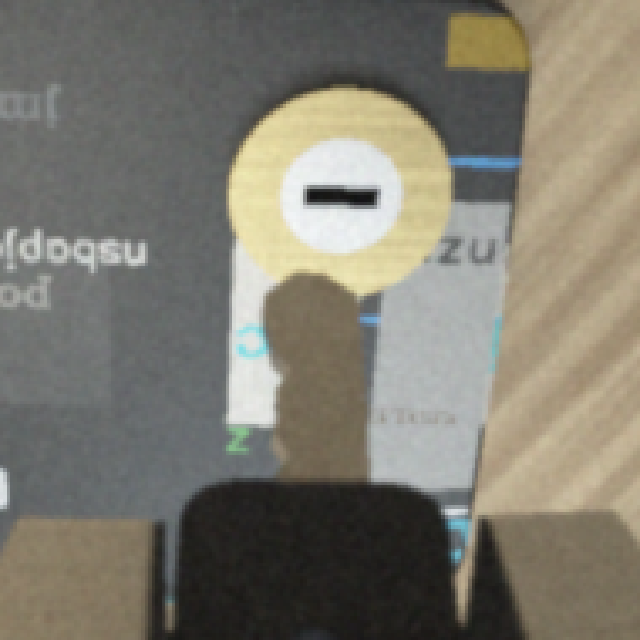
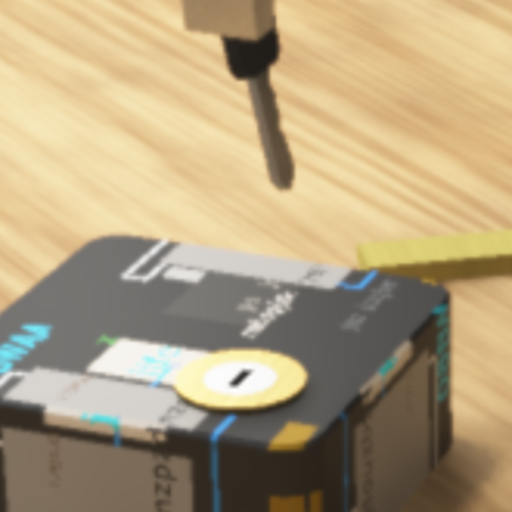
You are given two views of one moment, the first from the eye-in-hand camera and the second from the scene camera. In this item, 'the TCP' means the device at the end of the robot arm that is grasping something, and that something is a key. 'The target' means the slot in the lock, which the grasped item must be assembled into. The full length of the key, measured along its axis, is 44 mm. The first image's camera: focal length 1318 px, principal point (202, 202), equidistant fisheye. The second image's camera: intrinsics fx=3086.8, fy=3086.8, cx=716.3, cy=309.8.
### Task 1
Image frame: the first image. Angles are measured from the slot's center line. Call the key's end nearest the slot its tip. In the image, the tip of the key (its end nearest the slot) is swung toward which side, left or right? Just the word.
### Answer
right

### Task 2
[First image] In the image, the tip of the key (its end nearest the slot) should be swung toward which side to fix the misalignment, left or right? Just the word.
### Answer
left

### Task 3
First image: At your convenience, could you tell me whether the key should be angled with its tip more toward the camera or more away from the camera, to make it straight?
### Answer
Away

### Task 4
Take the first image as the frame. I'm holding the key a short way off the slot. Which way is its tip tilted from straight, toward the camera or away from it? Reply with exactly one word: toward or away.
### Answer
toward

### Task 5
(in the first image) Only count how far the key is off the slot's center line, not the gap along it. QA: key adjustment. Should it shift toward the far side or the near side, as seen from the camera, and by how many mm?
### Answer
Far side, 9.8 mm

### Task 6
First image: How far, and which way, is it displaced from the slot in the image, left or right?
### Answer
5.1 mm left

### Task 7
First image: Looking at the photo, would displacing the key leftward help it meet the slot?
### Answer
No
